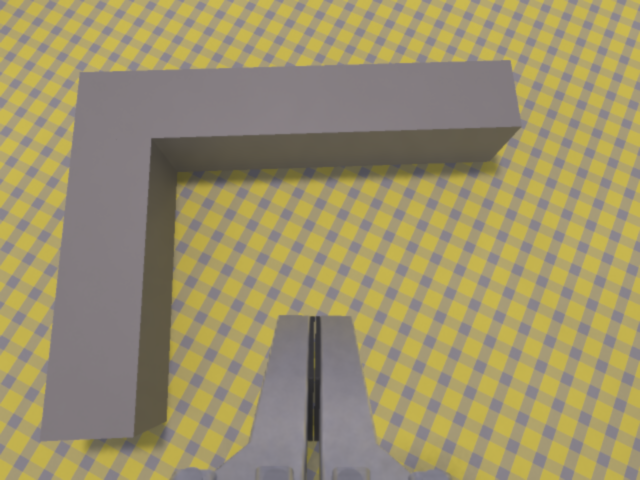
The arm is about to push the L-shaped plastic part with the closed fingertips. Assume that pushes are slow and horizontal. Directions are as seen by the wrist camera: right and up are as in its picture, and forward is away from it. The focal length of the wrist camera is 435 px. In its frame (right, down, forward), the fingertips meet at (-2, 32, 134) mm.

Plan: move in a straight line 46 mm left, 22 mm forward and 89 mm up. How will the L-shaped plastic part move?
It slides along with almost no turn.
